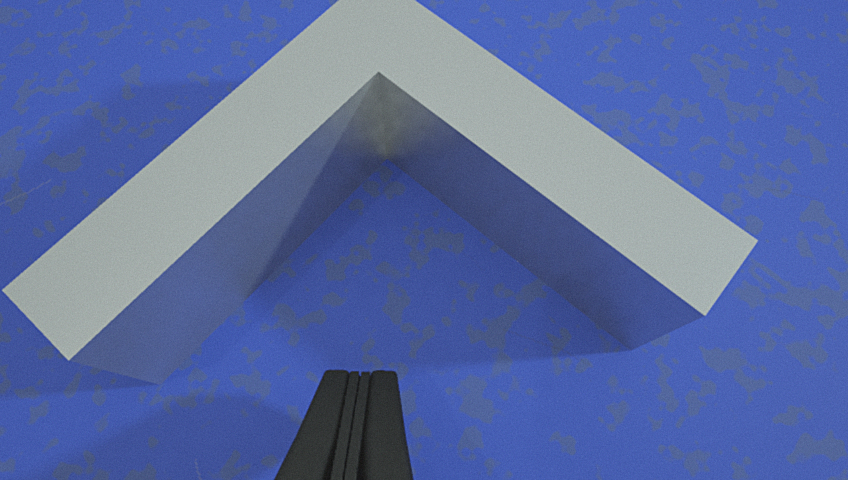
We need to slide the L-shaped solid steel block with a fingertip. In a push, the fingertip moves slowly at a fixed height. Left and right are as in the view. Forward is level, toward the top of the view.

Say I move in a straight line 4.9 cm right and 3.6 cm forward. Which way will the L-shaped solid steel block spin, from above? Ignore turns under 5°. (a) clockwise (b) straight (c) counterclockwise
c

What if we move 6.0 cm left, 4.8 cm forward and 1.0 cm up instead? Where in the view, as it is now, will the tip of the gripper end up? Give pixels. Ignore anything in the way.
(53, 134)

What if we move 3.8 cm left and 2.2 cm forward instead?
(168, 279)

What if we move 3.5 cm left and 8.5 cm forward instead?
(225, 17)

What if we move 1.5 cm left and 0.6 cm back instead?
(277, 433)
